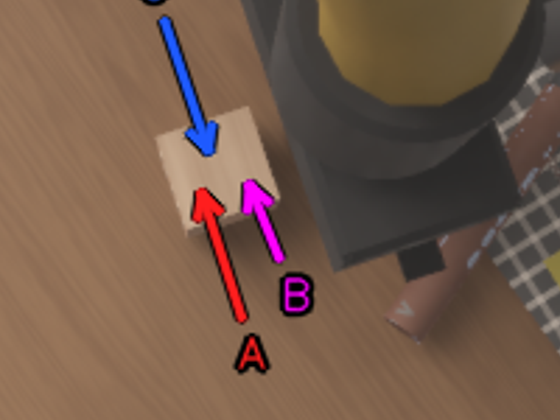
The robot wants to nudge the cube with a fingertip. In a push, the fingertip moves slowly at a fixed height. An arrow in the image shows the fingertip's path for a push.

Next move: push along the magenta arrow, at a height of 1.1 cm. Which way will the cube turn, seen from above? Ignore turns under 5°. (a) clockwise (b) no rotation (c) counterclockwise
c
